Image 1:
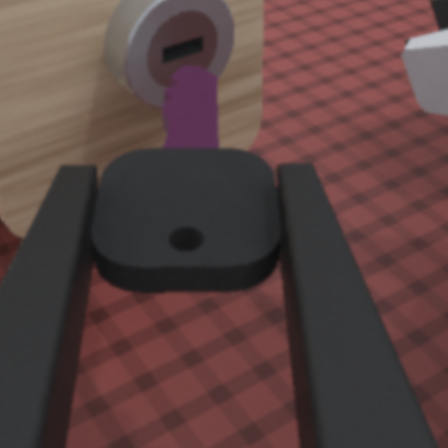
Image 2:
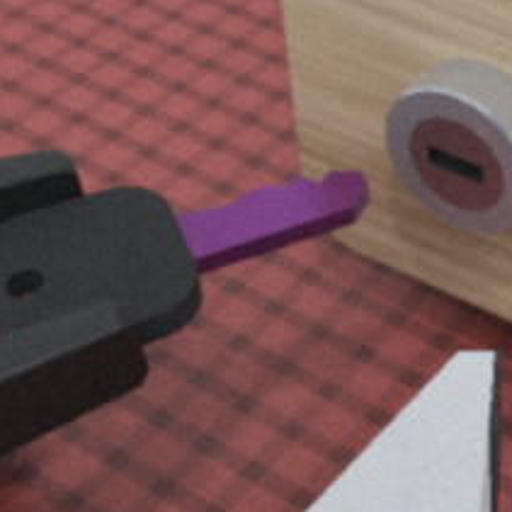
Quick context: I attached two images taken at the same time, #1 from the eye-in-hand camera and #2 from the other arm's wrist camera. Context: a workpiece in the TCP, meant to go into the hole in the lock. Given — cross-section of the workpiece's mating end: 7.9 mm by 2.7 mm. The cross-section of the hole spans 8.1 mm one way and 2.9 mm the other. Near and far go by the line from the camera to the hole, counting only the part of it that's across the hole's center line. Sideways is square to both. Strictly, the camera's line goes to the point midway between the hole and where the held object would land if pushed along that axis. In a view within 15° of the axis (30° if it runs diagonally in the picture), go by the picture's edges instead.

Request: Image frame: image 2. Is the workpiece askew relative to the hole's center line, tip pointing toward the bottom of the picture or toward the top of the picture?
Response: Down
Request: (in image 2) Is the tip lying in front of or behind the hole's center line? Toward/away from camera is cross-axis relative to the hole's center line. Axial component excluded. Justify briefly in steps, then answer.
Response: Image 2: tip at [365, 186], hole at [456, 165]
Image 1: tip at [190, 73], hole at [183, 49]
Let g be the gap along the axis, d the offset away from image 2's camera, and s the offset downward in image 2
s ≈ -5.8 mm
In image 2 it looks 9.2 mm out along the axis: 0.77 g + 0.64 d + 0.02 s = 9.2
In image 1 it looks 2.3 mm across the axis (down is positive): 0.98 d - 0.2 s = 2.3
Solving: g = 11.1 mm, d = 1.2 mm
Answer: Behind
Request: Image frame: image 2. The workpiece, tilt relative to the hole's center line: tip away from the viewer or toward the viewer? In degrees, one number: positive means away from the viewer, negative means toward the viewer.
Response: -22
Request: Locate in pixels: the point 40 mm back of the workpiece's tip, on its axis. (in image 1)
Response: [186, 261]
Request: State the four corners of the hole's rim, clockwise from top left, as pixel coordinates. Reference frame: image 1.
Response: [161, 48], [203, 35], [203, 51], [162, 64]
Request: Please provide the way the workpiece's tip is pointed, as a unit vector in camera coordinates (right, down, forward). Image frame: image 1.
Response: [-0.02, -0.43, 0.90]
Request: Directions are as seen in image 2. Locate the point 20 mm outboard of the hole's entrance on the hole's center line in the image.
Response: [361, 262]
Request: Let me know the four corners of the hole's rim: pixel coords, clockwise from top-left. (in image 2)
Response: [428, 144], [484, 167], [484, 185], [428, 162]
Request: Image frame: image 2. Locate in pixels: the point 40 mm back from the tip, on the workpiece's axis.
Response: [14, 299]
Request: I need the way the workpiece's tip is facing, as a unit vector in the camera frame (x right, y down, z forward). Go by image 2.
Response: [0.89, -0.32, 0.33]
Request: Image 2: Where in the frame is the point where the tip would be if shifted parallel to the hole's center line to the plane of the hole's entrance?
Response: [418, 135]
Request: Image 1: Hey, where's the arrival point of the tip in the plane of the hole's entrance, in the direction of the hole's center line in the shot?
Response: [153, 46]
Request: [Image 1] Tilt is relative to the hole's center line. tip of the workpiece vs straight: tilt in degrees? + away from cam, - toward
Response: +23°
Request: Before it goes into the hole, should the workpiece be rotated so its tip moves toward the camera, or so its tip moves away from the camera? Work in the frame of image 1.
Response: It should be rotated so its tip moves toward the camera.
